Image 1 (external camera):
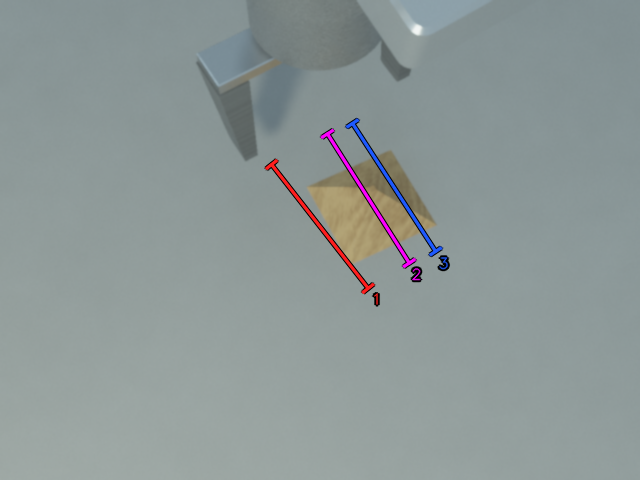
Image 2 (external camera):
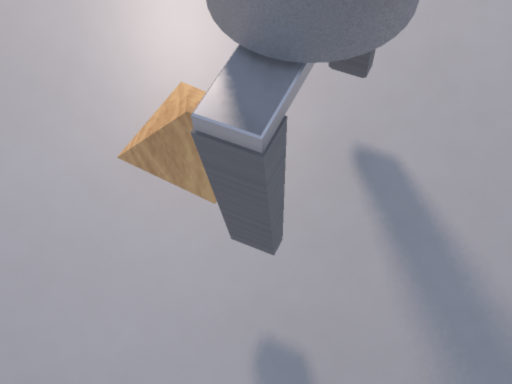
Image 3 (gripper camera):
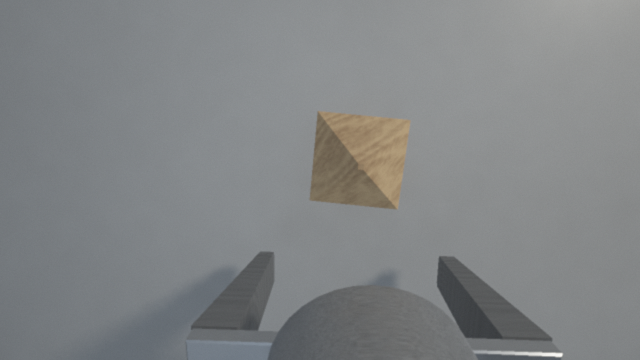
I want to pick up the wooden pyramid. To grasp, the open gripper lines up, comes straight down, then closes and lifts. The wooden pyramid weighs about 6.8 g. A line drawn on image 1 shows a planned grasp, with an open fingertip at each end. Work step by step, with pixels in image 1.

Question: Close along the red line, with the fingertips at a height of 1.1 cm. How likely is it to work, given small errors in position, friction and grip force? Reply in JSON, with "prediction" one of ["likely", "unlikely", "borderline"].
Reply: Open fingertips: (271, 164) and (368, 288)
Way in: clear.
Between the pads: nothing. They close 0.8 cm short of it.
Answer: {"prediction": "unlikely"}
